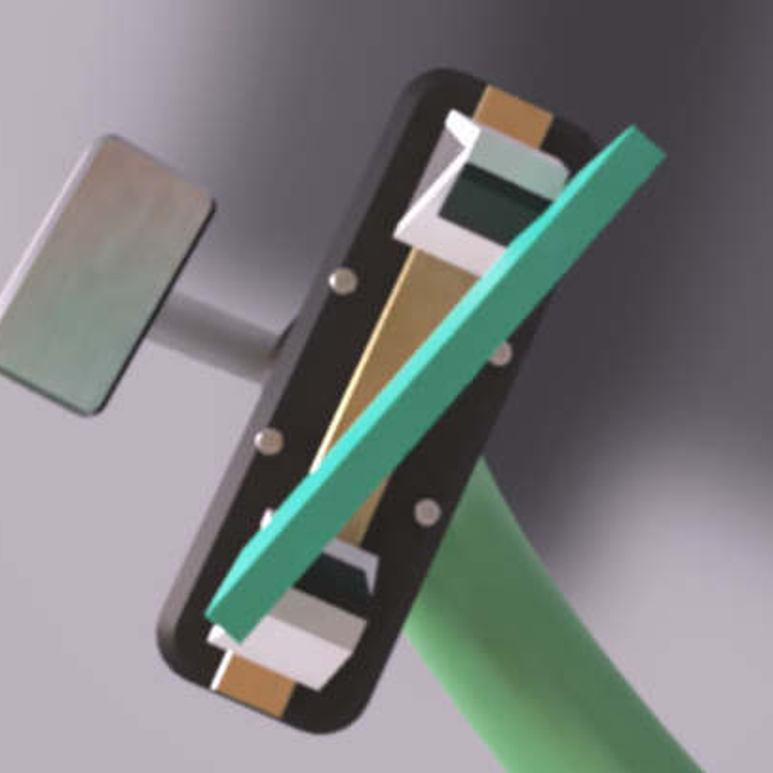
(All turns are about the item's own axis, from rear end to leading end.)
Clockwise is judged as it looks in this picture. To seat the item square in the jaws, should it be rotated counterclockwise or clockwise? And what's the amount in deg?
17 degrees counterclockwise
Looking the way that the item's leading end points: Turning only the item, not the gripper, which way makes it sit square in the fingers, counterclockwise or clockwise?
Clockwise
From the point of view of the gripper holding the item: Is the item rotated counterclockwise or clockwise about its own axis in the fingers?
Counterclockwise
